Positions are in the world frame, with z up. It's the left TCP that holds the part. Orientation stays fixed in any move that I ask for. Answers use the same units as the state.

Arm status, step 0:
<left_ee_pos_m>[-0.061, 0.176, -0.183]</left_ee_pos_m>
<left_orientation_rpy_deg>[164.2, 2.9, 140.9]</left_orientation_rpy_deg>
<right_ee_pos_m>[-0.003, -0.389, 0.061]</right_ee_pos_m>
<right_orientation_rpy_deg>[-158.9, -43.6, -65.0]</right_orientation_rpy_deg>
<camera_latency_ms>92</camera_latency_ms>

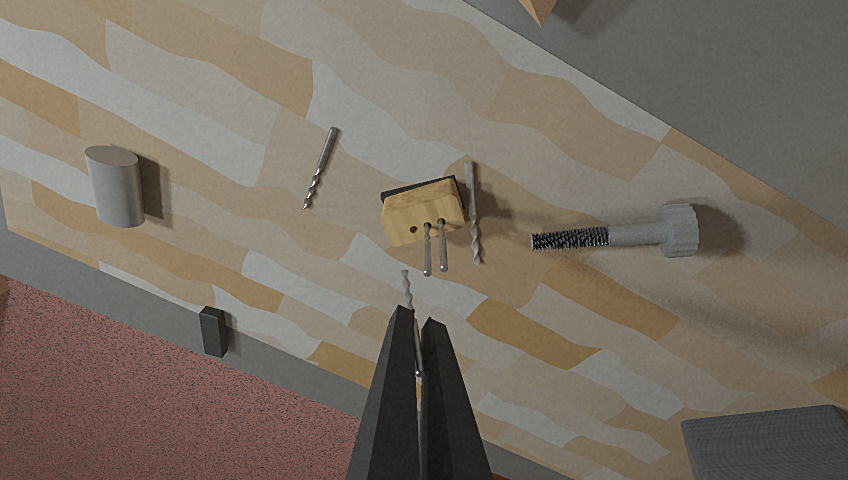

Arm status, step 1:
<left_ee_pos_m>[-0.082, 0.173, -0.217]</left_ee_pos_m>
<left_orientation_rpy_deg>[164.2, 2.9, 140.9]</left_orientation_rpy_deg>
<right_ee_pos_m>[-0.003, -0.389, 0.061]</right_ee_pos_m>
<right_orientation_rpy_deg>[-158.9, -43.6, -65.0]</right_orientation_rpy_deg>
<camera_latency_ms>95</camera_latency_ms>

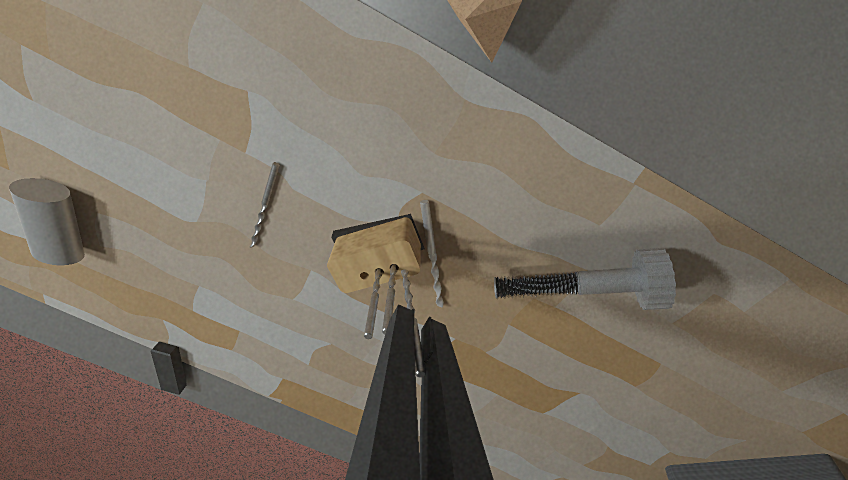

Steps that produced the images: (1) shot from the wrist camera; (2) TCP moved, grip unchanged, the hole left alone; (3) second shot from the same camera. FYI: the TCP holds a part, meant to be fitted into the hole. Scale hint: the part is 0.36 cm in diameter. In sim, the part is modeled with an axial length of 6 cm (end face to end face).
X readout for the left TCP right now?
-0.082
